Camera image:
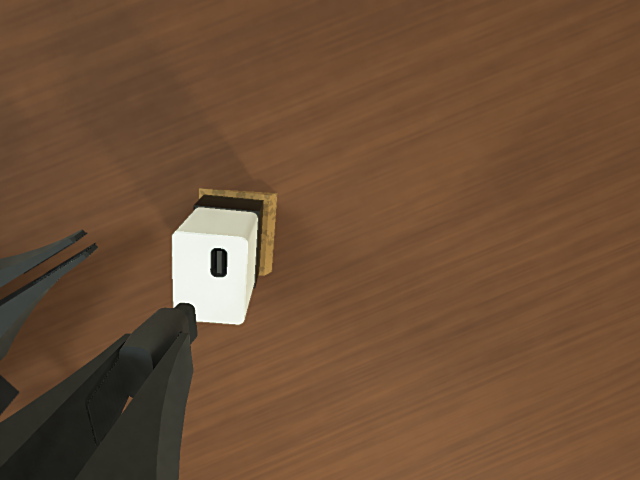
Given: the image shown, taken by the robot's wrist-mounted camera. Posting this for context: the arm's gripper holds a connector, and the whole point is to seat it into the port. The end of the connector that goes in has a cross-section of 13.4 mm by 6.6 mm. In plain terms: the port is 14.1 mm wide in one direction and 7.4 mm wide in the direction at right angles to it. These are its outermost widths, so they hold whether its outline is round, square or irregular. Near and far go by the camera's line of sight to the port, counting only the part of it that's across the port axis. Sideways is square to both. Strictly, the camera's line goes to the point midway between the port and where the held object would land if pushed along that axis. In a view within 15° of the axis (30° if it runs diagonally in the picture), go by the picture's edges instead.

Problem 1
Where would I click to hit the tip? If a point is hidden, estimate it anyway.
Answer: (187, 320)

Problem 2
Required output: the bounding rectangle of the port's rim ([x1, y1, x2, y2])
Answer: [210, 247, 227, 277]

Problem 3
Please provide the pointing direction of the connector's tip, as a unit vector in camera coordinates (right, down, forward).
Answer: [0.14, -0.29, 0.95]

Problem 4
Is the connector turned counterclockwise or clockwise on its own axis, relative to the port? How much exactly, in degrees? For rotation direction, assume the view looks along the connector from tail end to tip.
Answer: Counterclockwise, 6 degrees

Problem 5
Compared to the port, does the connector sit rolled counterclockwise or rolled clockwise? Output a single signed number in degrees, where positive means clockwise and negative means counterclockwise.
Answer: -6

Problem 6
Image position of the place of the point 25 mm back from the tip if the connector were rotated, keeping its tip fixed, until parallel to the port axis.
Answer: (161, 370)

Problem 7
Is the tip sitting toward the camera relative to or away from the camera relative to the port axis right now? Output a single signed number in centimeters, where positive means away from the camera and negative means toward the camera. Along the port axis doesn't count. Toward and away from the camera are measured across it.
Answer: 0.04

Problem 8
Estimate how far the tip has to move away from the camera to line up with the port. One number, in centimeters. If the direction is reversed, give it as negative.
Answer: -0.04

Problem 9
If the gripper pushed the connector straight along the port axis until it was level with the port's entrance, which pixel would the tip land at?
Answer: (216, 262)

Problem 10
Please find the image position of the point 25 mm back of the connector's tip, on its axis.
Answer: (146, 364)

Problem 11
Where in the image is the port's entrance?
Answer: (218, 262)

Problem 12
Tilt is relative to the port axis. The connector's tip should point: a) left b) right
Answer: a

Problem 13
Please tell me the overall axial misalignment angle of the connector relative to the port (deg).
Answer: 10 degrees
